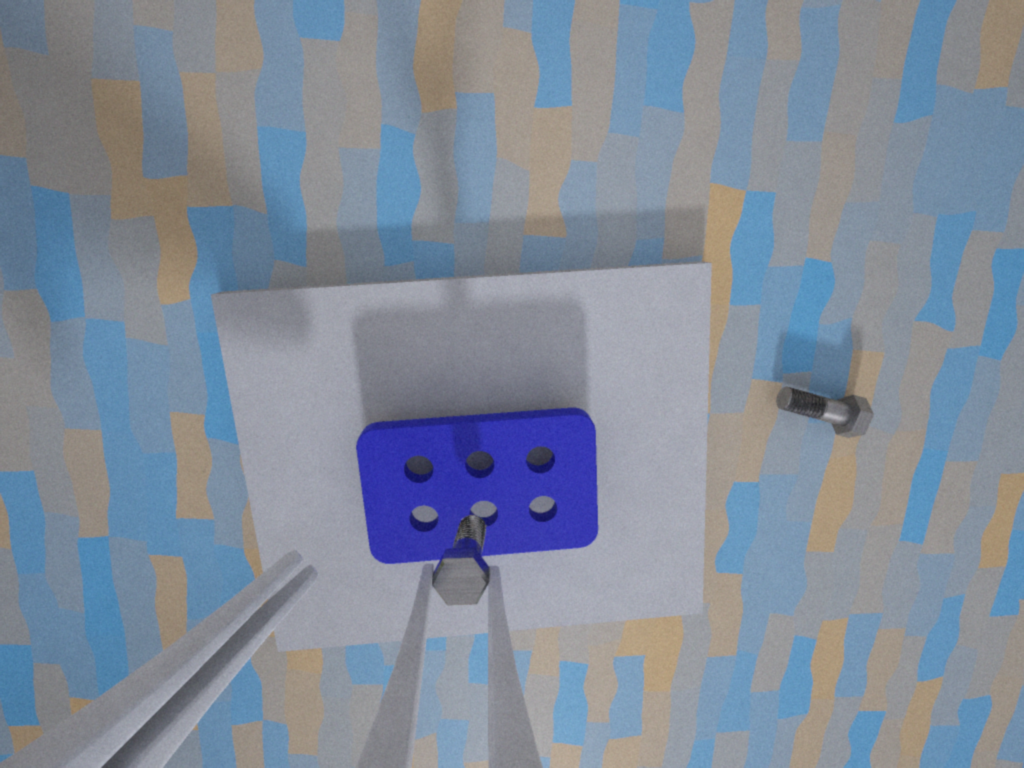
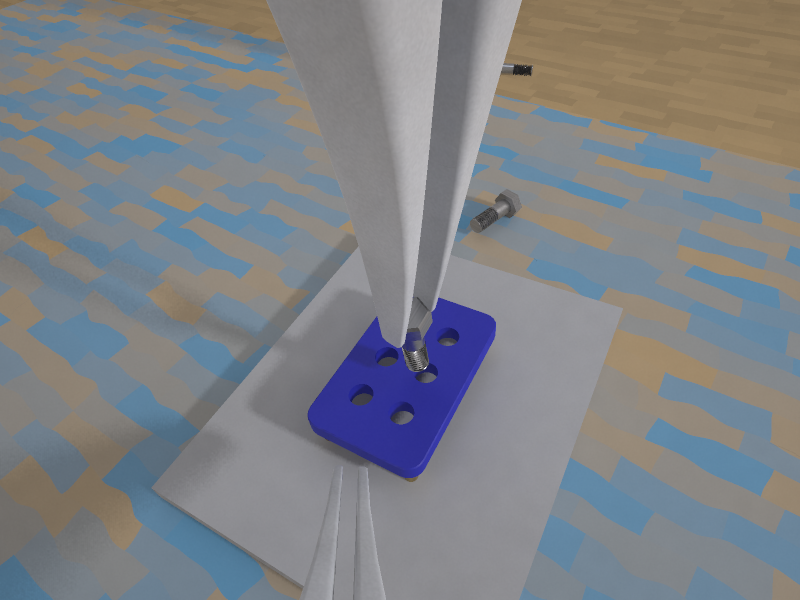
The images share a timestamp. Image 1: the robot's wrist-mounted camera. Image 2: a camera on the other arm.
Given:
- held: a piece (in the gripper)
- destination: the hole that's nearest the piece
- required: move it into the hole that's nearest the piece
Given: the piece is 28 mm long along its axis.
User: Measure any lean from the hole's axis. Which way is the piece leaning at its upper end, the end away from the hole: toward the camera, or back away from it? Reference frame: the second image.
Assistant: Toward the camera
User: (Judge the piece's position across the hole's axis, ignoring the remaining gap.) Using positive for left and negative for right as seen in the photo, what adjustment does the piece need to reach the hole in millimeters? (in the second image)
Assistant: -3 mm
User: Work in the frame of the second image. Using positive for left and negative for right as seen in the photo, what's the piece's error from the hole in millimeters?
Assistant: +3 mm
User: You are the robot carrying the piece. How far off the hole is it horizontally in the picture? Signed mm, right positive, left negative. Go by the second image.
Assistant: -3 mm
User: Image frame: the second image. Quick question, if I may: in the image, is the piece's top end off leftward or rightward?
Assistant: It is off 4° leftward.
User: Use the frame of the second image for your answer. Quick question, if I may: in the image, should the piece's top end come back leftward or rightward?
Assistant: It should come back 4° rightward.
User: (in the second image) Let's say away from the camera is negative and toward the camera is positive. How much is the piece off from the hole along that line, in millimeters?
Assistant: +2 mm
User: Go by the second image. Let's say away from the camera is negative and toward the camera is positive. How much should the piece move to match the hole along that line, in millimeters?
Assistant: -2 mm
